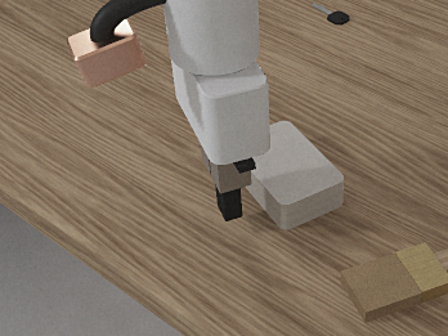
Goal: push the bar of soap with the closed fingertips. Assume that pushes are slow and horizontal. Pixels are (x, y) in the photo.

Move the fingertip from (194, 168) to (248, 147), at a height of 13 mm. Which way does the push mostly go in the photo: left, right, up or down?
right

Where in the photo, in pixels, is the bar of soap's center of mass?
(285, 172)

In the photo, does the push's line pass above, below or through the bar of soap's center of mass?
Above it

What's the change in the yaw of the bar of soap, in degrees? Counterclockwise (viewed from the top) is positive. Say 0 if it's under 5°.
-20
